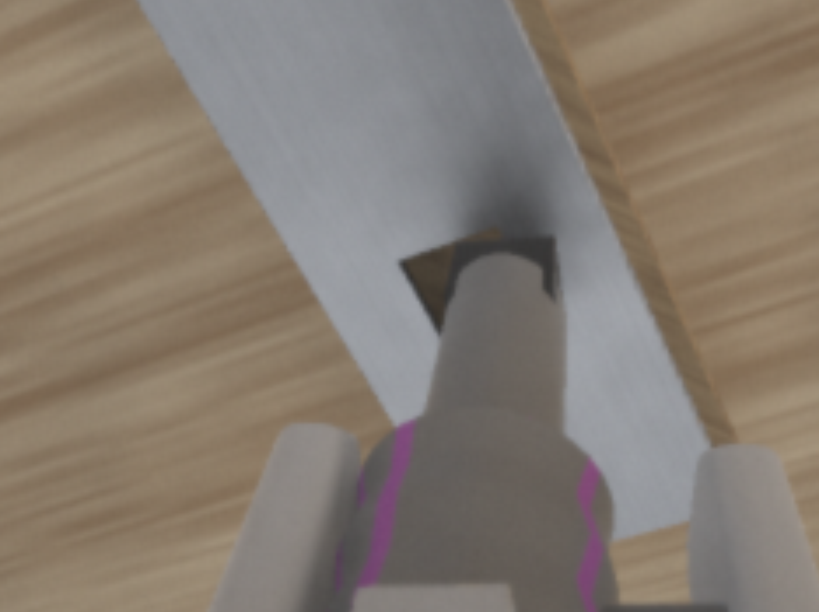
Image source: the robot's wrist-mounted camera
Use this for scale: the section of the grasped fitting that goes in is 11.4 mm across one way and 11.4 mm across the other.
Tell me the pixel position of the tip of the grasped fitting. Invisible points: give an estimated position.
x=512, y=274

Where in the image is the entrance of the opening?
x=469, y=287

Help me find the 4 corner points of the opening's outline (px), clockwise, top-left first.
x=396, y=261, x=497, y=225, x=541, y=312, x=443, y=344

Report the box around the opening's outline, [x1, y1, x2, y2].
[396, 225, 541, 344]

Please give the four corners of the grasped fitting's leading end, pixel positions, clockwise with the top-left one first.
x=463, y=241, x=550, y=235, x=560, y=307, x=476, y=312

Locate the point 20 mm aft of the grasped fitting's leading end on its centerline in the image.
x=496, y=414

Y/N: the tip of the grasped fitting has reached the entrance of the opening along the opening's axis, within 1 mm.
yes

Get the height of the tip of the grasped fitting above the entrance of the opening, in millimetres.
0.4

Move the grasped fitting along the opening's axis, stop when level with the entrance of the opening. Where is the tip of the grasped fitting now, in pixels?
x=512, y=272

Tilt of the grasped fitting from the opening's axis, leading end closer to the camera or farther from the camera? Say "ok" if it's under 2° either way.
ok

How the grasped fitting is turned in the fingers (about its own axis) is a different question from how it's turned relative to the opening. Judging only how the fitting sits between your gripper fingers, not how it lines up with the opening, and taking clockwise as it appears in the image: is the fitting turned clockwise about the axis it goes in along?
No

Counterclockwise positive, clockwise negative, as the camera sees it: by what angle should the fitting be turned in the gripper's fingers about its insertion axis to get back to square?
-9°

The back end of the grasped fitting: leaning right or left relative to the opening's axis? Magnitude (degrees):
2° left

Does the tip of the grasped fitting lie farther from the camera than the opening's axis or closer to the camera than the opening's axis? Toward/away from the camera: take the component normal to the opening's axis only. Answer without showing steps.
closer

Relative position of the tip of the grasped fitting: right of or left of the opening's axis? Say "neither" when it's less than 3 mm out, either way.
right

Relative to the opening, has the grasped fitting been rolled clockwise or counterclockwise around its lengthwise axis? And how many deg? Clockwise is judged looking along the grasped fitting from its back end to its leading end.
16° clockwise

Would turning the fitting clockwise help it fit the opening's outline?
No.
